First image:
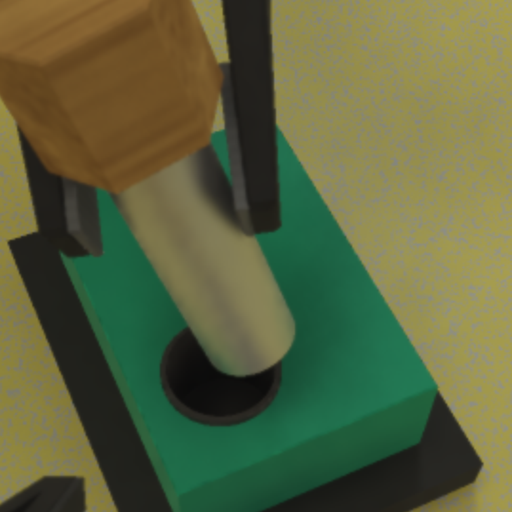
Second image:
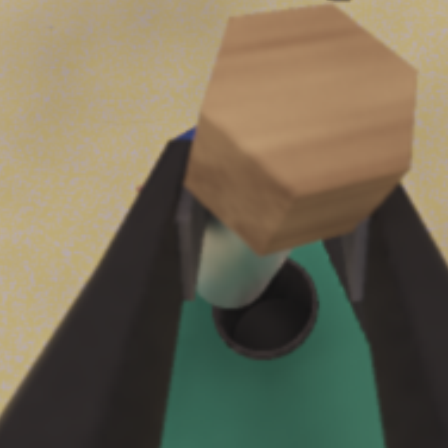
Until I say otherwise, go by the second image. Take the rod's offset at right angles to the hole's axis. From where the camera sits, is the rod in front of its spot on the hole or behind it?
behind

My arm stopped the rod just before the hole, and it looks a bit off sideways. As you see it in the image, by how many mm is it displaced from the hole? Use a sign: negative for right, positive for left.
+5.5 mm

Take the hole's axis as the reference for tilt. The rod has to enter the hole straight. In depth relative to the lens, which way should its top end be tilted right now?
Away from the lens

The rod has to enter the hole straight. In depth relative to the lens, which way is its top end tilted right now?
Toward the lens

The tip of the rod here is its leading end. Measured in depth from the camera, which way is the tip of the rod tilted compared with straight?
Away from the camera

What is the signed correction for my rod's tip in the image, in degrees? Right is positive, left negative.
13.9°
